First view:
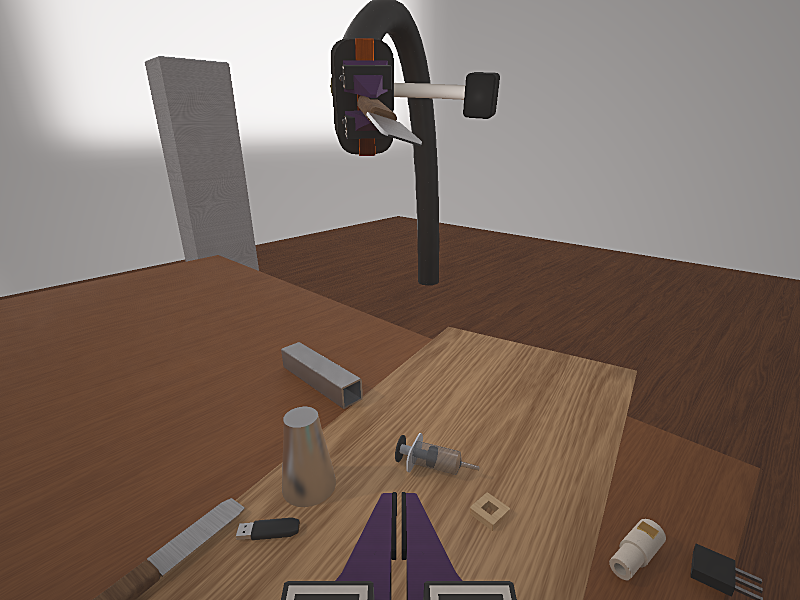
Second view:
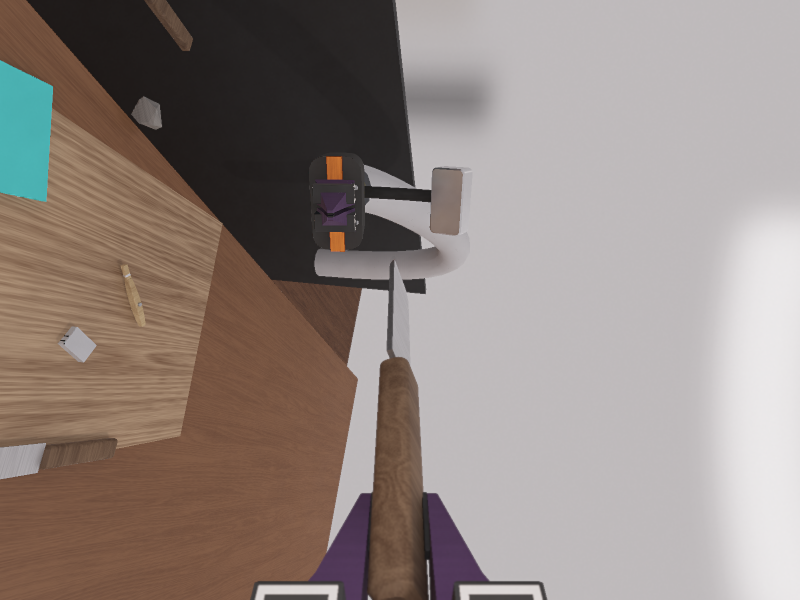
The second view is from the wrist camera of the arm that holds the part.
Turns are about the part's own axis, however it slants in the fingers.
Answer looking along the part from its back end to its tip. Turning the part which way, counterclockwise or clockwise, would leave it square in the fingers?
clockwise
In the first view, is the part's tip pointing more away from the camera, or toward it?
toward
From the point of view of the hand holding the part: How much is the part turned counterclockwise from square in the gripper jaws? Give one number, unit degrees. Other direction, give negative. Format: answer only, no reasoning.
18
